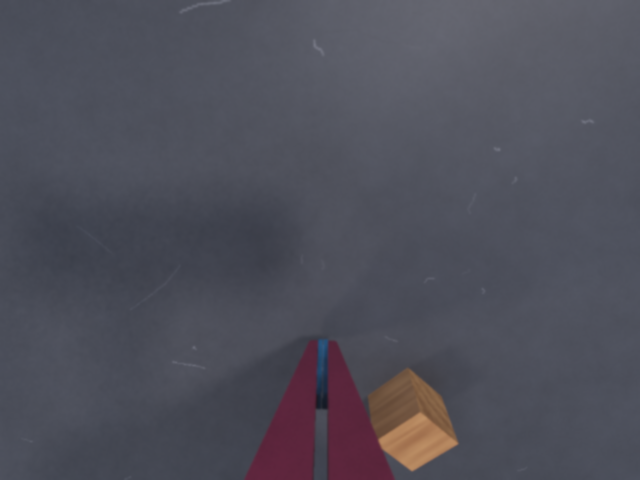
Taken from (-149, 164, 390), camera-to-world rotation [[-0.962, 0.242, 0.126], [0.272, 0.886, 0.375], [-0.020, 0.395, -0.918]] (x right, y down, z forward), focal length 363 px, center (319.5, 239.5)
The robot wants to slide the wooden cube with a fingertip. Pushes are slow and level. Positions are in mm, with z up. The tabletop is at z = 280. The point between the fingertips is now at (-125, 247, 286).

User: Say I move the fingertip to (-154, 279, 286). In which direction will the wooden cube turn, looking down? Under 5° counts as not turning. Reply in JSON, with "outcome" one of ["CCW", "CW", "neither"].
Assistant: {"outcome": "CW"}

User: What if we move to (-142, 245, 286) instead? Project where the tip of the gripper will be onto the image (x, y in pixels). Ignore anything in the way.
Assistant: (367, 331)

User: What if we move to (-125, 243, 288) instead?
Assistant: (319, 341)

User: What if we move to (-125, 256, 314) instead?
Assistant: (330, 434)
